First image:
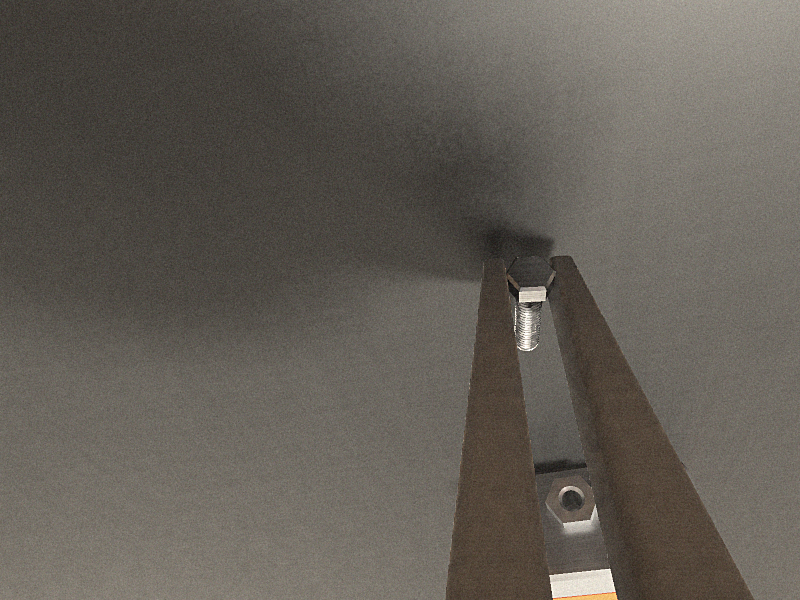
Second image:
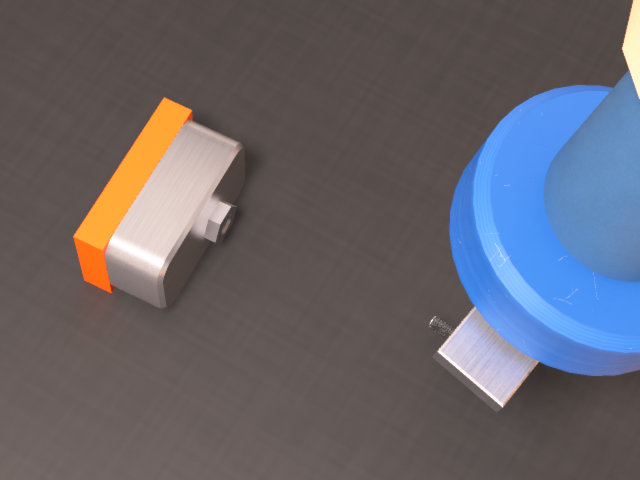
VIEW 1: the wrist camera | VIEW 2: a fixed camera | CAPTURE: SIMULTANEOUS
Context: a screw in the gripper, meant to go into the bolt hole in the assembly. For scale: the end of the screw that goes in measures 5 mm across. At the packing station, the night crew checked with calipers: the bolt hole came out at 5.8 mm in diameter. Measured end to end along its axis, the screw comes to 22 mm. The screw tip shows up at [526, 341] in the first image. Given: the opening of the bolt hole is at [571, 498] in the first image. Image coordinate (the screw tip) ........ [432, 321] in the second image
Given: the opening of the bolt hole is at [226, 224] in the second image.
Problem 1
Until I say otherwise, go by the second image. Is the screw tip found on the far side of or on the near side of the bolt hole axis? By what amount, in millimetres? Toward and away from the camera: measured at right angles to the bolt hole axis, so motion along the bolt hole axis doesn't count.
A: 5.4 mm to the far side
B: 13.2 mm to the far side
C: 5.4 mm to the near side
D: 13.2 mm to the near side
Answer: A
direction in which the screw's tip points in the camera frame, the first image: [0.13, 0.61, 0.78]
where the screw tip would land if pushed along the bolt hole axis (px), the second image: [229, 226]
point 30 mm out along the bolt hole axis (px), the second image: [305, 261]

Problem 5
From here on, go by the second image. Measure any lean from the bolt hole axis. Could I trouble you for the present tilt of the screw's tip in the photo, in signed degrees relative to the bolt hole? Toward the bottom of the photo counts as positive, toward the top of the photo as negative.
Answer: -7°
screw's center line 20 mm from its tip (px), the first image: [530, 278]
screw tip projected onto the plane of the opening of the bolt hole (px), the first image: [560, 483]
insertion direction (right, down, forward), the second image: [-0.89, -0.42, 0.18]
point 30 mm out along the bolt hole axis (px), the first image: [562, 456]
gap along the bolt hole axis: 76.4 mm
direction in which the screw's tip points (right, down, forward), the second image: [-0.81, -0.52, 0.28]

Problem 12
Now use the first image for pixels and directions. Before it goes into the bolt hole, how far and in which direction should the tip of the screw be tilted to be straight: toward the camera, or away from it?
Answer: 2° toward the camera
